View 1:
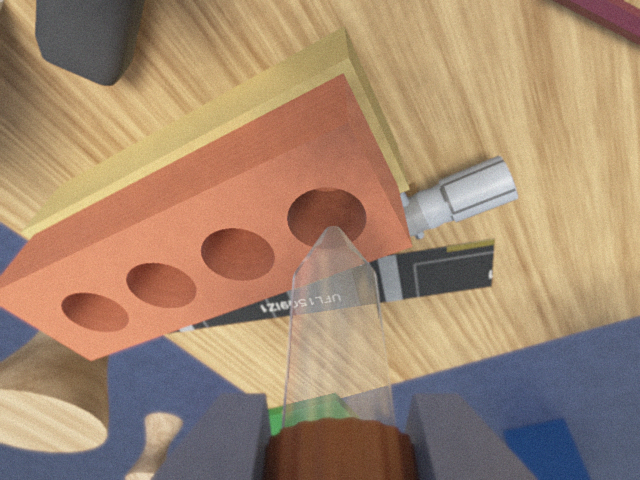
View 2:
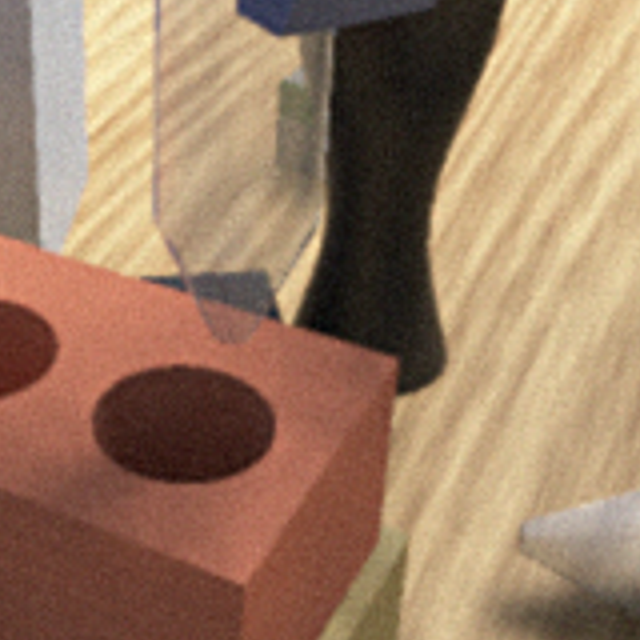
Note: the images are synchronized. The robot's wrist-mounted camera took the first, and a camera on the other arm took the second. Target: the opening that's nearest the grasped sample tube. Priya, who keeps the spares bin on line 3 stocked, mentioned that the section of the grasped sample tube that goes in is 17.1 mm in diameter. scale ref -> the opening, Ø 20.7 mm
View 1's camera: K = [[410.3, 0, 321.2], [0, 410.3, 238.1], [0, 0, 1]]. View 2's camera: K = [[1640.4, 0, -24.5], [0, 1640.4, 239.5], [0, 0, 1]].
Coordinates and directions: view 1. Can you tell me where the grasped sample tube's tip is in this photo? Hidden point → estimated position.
(333, 232)
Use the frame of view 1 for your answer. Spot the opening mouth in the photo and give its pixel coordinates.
(326, 220)
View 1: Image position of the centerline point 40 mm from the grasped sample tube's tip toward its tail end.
(337, 399)
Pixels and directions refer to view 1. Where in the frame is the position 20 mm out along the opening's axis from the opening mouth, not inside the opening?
(327, 277)
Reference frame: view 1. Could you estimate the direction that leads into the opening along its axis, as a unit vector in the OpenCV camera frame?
[0.00, -0.67, 0.74]
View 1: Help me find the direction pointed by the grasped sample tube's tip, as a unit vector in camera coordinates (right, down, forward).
[0.00, -0.67, 0.74]
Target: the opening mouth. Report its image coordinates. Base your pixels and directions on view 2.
(183, 421)
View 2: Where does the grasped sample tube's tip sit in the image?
(231, 333)
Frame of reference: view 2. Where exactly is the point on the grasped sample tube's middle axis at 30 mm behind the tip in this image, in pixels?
(240, 89)
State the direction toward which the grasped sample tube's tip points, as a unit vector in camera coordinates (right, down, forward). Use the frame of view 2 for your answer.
[0.06, 0.83, 0.55]
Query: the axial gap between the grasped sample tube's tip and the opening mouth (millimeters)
11.1 mm
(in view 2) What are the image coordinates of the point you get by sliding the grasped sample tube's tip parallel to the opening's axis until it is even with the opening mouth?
(228, 411)
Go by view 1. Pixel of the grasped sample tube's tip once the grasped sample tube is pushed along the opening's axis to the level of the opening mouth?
(332, 203)
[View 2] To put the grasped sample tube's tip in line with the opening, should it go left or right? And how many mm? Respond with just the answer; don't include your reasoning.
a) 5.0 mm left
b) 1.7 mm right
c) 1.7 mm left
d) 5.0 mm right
a
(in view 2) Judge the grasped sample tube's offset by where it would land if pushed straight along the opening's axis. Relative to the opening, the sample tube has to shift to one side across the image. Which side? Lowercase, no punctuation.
left
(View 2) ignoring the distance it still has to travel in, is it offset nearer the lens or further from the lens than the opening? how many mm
further from the lens, 2.1 mm
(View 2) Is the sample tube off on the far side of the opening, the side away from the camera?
Yes
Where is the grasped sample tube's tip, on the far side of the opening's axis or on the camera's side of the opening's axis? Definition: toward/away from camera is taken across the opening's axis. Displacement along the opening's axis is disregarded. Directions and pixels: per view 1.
Camera's side
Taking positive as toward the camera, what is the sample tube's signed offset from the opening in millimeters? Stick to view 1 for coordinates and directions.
+5.2 mm
